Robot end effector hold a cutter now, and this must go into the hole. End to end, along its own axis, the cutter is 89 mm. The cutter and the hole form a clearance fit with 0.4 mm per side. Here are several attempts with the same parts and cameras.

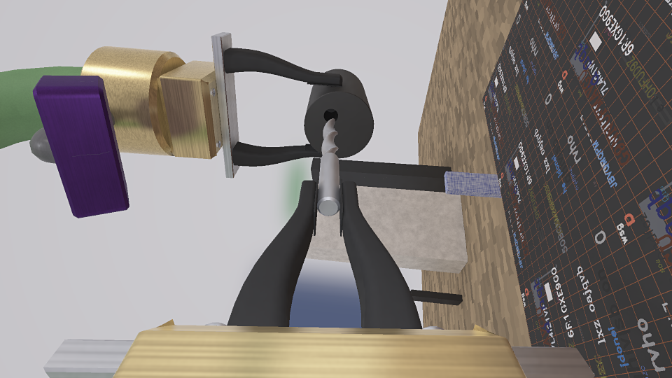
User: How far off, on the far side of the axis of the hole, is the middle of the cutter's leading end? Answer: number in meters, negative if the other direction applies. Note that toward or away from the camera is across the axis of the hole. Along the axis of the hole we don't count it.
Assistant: 0.000
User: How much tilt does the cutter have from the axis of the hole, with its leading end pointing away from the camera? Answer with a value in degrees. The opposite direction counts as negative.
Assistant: 0
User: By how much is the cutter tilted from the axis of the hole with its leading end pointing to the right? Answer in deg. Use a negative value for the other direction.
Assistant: 0

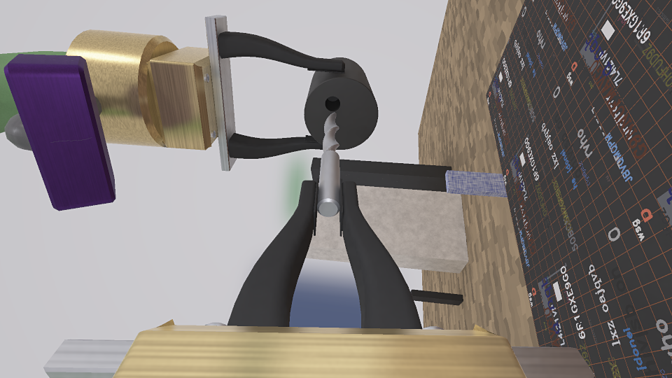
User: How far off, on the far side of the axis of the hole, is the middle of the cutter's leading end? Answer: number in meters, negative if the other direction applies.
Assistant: 0.006
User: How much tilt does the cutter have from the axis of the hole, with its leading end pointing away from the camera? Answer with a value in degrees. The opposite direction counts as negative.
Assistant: -3
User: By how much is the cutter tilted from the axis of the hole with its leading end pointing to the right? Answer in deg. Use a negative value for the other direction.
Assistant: 1

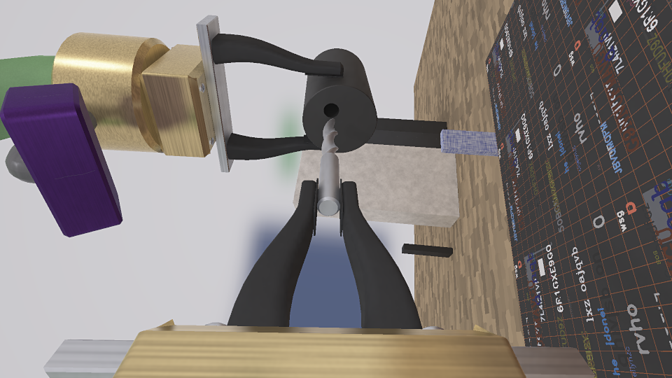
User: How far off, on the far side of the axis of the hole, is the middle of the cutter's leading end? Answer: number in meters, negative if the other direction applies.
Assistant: 0.007
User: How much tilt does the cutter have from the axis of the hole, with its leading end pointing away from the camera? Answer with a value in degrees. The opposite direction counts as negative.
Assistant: 8
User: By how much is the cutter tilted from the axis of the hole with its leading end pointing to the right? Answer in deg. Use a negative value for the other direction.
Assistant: 1

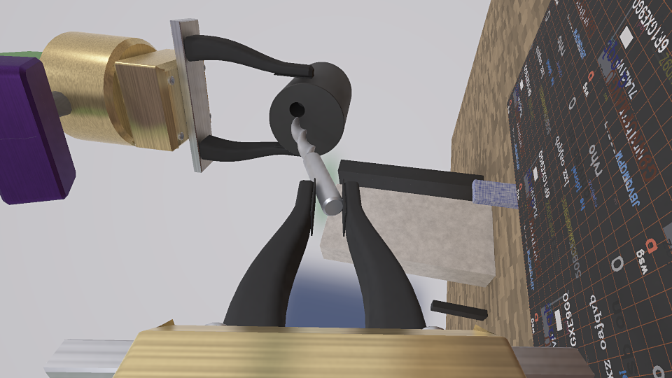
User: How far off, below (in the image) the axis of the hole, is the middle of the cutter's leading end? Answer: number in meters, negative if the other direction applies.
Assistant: 0.007
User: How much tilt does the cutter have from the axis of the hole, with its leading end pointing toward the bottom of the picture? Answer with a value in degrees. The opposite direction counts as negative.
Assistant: -2
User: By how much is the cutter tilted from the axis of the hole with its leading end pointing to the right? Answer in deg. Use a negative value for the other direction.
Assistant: -21

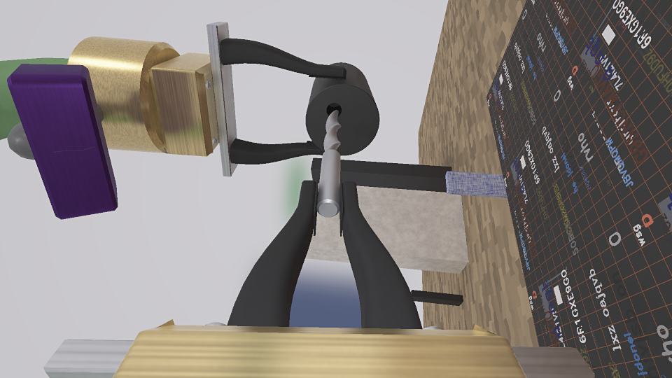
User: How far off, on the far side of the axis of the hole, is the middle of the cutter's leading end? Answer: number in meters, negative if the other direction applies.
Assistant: 0.001
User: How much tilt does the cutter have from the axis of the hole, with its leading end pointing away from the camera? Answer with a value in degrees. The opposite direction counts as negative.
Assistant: -4
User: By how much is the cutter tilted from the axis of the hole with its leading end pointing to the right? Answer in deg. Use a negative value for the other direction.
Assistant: 1

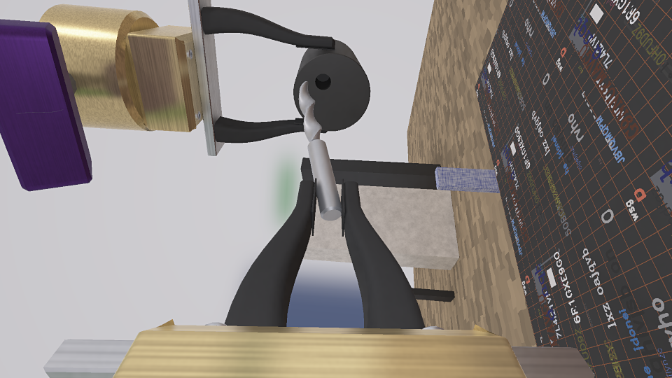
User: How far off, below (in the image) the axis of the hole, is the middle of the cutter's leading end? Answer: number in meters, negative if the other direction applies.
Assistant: 0.000
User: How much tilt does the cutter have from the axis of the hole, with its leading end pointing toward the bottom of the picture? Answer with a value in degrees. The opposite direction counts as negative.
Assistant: -18
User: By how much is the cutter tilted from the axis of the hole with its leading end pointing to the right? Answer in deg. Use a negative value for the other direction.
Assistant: -8

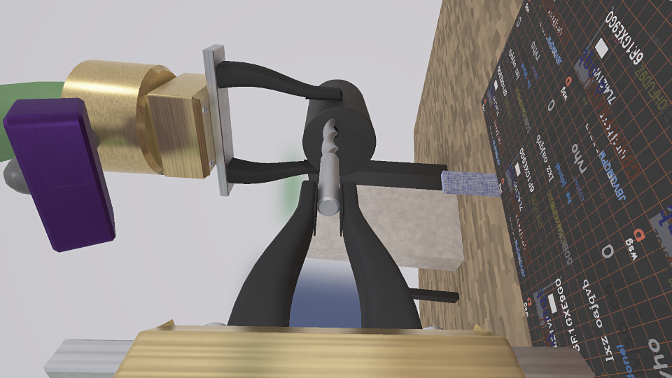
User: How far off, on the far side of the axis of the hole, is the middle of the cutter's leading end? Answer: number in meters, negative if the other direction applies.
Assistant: -0.005
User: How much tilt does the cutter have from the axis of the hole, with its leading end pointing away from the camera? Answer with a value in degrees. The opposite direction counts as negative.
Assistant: 0
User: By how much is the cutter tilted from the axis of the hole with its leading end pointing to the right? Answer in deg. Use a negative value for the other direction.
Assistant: 1

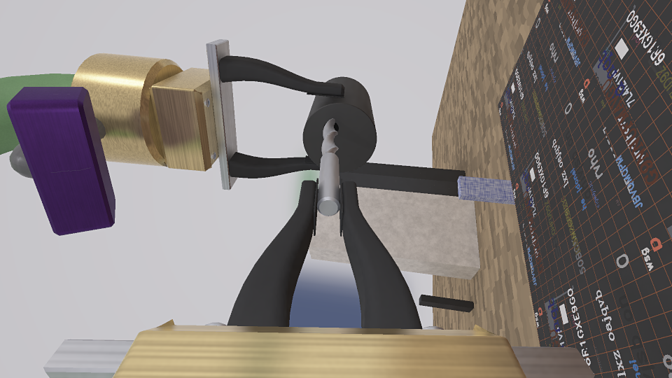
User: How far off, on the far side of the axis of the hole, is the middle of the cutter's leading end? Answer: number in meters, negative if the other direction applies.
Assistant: -0.003
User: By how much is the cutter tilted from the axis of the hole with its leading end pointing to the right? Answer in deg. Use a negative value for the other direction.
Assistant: -3
